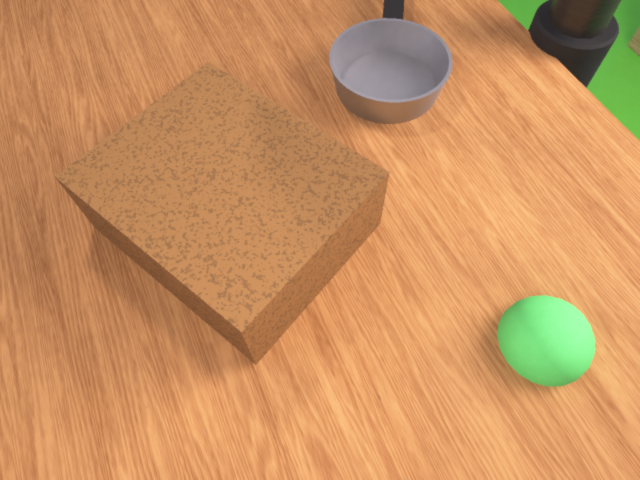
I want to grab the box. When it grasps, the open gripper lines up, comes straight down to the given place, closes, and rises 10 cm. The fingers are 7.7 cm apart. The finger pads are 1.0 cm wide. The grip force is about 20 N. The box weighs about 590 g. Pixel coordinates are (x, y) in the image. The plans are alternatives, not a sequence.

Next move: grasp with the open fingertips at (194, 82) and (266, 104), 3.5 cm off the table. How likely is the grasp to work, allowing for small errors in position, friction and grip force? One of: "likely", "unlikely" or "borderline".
unlikely

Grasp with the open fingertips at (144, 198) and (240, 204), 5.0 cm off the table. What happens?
A finger hits the box on the way in.

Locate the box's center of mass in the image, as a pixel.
(230, 202)
